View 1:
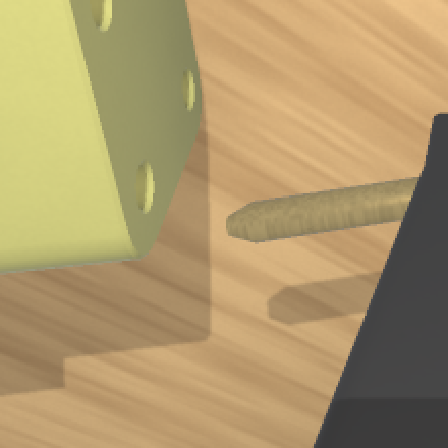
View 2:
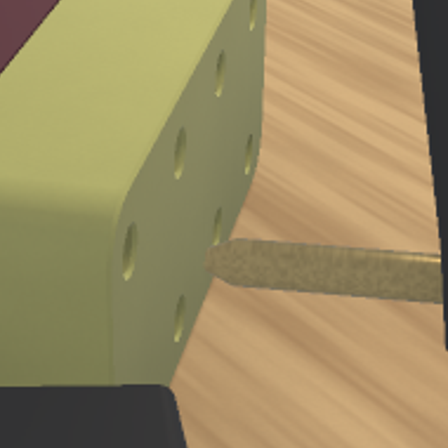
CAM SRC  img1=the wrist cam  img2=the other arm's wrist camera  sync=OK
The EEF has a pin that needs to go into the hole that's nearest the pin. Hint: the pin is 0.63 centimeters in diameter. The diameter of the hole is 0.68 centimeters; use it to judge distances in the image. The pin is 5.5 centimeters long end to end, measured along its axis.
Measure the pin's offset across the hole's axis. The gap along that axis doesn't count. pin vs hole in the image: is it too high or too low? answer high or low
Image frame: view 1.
low

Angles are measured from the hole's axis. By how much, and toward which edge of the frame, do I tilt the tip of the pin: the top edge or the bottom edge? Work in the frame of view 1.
3° toward the top edge

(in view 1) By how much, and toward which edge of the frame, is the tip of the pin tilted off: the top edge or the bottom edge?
3° toward the bottom edge

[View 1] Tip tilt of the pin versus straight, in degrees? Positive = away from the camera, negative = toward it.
+2°

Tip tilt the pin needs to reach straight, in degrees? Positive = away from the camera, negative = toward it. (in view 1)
-2°
